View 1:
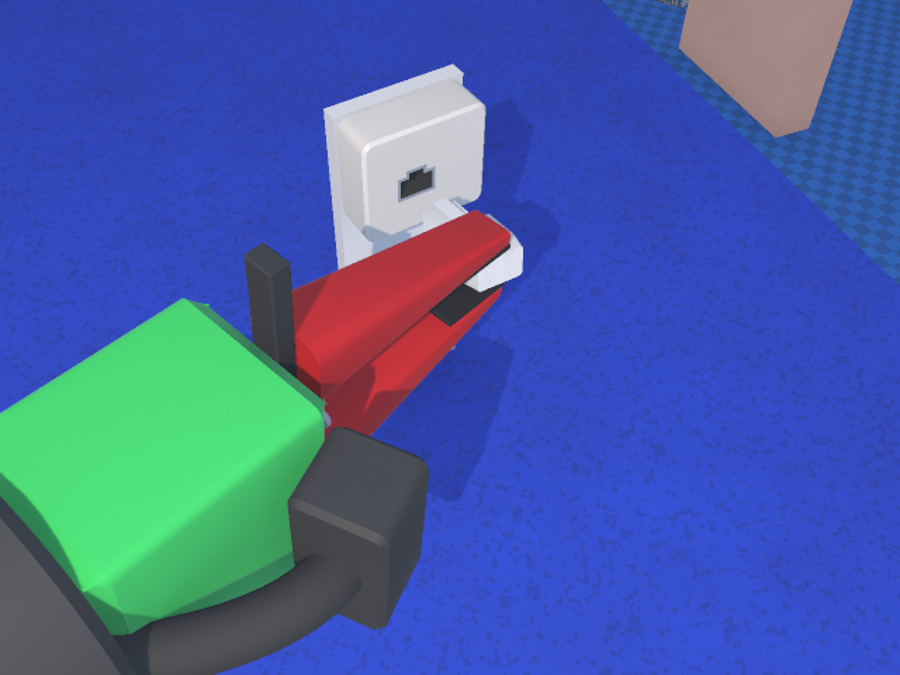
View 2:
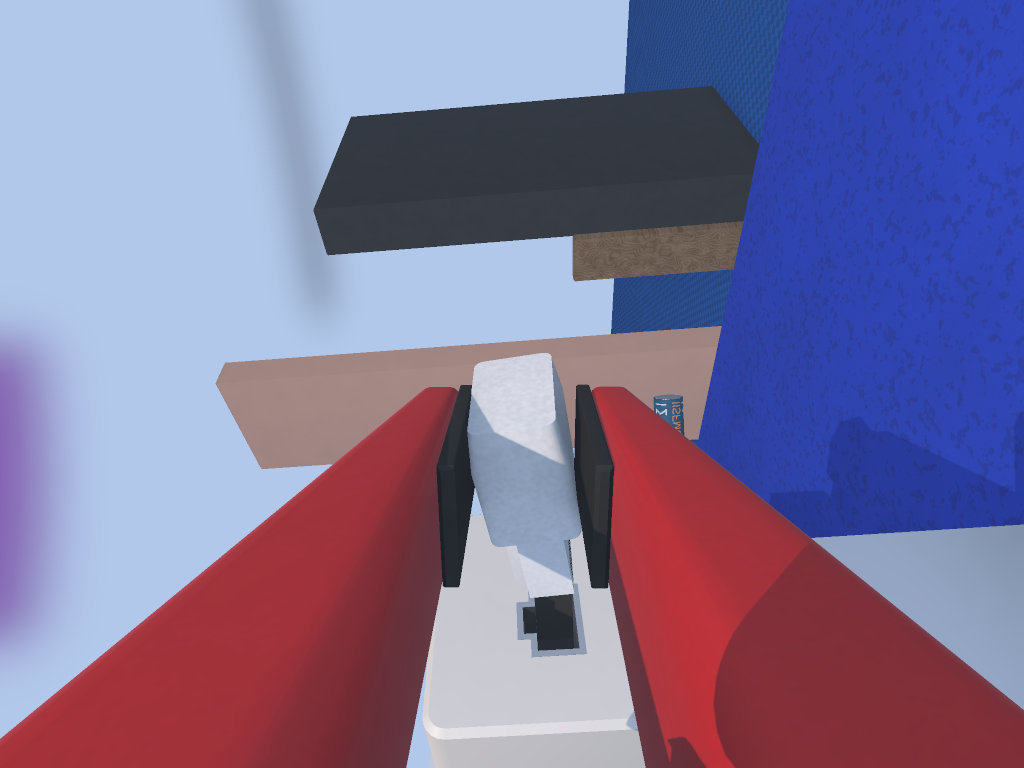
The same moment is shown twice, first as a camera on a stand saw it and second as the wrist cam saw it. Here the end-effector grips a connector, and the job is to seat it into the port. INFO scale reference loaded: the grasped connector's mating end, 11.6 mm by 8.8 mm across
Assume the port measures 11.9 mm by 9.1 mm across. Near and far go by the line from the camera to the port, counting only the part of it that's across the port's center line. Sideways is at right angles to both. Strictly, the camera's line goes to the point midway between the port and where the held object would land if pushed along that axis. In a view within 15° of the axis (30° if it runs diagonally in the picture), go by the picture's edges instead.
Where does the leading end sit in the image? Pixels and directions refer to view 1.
(438, 214)
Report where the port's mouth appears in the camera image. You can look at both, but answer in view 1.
(416, 184)
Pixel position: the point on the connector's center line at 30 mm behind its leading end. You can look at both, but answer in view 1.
(493, 262)
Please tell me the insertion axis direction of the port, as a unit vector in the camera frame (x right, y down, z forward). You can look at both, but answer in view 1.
[-0.54, -0.63, 0.56]
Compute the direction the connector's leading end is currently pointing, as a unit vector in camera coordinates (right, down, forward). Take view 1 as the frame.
[-0.54, -0.55, 0.64]
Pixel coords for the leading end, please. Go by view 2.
(551, 565)
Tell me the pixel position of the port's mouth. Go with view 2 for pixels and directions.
(555, 618)
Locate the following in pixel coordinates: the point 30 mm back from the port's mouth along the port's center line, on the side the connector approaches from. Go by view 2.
(549, 492)
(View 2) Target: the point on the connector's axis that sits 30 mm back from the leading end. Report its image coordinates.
(517, 414)
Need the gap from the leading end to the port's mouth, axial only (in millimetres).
16.5 mm
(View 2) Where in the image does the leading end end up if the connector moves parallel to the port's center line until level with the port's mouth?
(554, 629)
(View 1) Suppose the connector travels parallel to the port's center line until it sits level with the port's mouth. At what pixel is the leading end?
(410, 185)
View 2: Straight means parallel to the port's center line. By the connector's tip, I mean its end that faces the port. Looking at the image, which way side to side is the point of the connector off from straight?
Right
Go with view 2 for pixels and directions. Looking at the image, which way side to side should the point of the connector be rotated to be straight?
Left
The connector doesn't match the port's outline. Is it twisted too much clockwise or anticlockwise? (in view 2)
clockwise
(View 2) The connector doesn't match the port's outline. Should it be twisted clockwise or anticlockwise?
anticlockwise
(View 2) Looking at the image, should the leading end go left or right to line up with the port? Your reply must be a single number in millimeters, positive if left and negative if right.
-0.3
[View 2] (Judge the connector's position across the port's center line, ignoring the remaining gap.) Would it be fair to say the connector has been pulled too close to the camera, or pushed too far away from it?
pulled
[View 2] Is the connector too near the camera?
Yes
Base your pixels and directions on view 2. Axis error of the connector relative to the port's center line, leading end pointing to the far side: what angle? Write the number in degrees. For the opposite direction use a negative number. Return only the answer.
0.3
